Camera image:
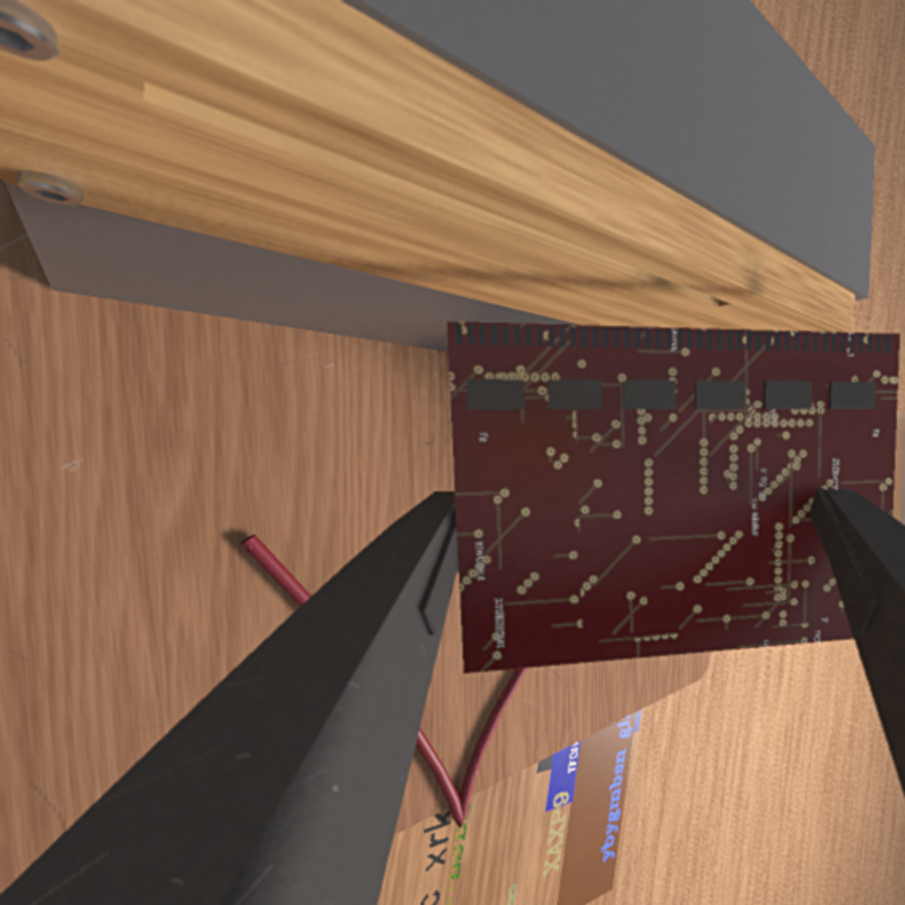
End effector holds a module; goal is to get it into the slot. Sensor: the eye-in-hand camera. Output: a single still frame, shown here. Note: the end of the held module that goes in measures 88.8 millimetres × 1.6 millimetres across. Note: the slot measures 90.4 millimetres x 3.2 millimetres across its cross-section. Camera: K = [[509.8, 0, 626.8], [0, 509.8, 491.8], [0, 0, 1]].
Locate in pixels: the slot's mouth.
(552, 242)
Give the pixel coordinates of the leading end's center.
(690, 328)
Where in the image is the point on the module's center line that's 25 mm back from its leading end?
(690, 459)
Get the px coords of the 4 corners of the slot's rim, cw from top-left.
(154, 86), (729, 303), (716, 306), (153, 103)
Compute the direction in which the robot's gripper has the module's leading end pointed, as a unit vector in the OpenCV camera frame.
[-0.01, -0.99, -0.10]
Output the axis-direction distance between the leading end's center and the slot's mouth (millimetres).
8.0 mm
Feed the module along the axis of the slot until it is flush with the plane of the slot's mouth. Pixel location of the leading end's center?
(691, 285)
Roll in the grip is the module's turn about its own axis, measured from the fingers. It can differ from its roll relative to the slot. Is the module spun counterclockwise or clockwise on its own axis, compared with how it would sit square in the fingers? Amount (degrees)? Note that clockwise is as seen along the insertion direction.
Clockwise, 9°
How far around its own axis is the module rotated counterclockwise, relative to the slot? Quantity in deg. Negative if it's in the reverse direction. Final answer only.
34
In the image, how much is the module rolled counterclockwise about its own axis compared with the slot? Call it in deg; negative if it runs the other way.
34
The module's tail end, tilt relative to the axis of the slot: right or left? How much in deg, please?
Right, 1°
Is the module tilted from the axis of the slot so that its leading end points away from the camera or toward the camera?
Toward
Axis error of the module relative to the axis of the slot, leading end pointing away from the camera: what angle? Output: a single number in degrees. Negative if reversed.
-2
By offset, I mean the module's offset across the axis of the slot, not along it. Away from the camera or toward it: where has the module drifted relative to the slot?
Away from it
